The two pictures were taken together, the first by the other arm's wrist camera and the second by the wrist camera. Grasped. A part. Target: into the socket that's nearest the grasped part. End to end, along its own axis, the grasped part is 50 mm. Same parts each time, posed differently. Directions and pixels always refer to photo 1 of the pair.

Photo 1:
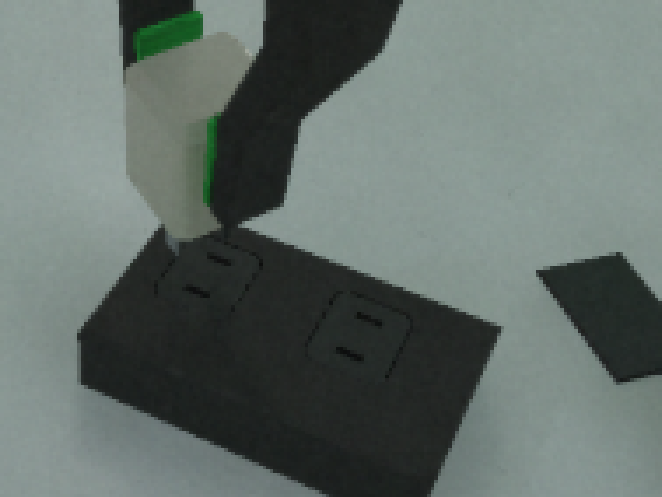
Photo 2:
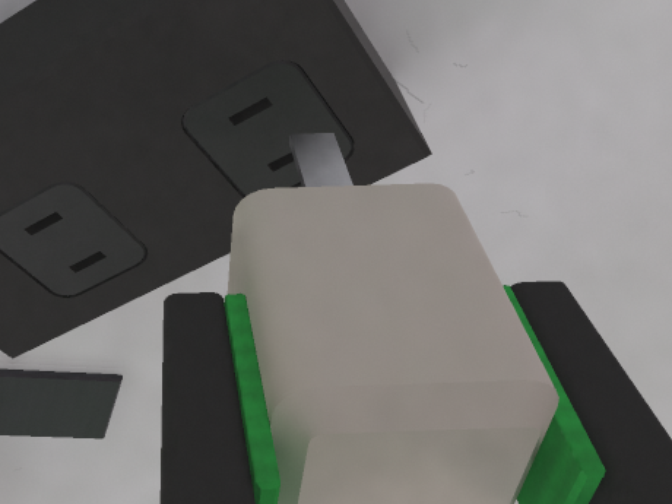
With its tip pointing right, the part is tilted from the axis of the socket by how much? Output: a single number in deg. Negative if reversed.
2

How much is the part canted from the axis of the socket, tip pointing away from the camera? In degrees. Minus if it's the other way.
4

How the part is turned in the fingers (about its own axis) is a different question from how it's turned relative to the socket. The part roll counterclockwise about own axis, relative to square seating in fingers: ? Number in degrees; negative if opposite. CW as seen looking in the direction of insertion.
0

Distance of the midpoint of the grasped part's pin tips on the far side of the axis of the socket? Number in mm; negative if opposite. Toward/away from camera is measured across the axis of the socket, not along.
1.2

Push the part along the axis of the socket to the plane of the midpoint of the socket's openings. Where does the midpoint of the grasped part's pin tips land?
[194, 270]

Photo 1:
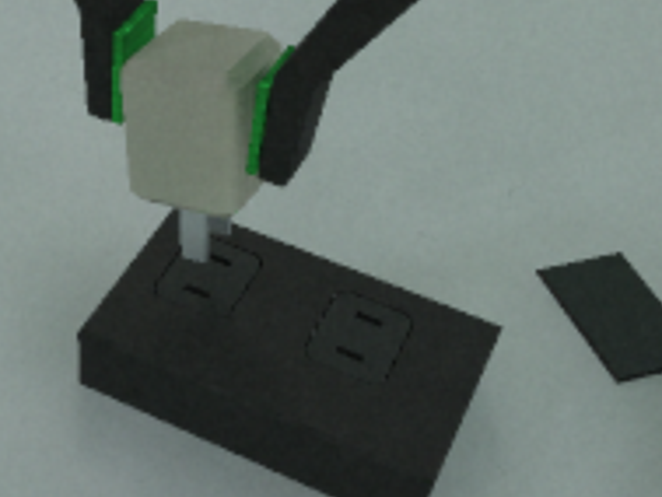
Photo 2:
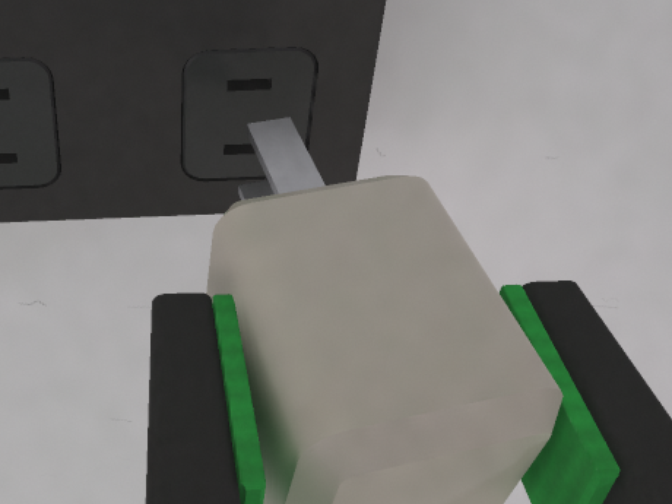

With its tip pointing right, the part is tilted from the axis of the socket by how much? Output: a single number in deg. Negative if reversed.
7

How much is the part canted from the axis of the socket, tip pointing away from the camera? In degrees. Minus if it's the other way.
-11

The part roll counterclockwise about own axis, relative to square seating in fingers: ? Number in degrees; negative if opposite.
-1

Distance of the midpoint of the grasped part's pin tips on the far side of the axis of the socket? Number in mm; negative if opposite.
-2.5

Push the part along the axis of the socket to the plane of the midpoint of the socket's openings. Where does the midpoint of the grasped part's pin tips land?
[202, 282]

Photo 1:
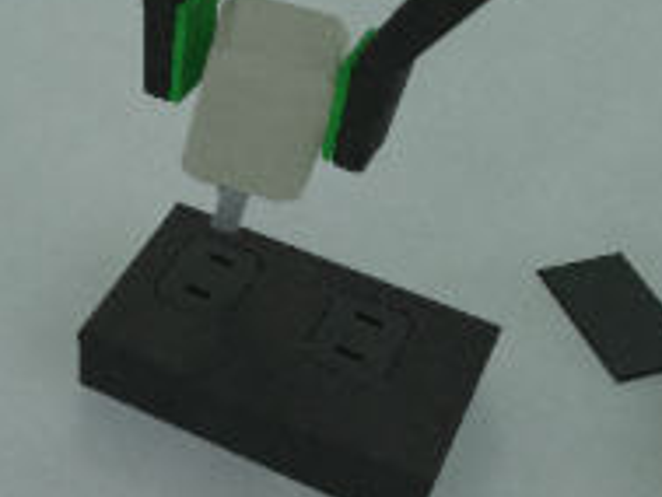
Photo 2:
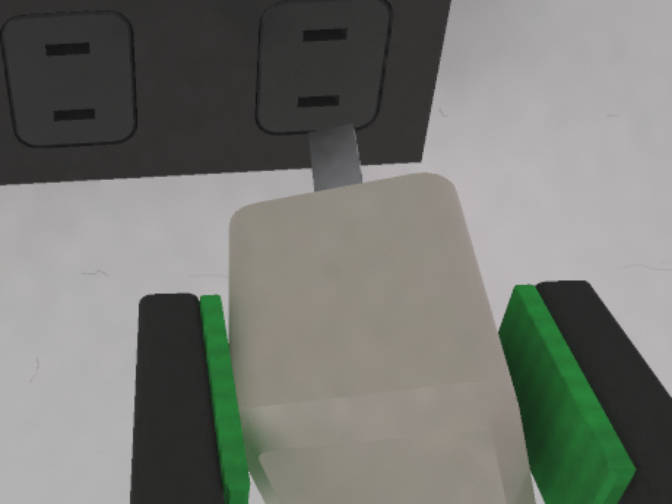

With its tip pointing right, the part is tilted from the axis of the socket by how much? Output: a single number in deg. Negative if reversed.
-8

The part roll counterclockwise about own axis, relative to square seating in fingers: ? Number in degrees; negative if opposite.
20

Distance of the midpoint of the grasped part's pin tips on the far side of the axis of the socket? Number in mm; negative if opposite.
4.0

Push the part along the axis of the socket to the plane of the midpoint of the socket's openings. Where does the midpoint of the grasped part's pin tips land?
[219, 264]
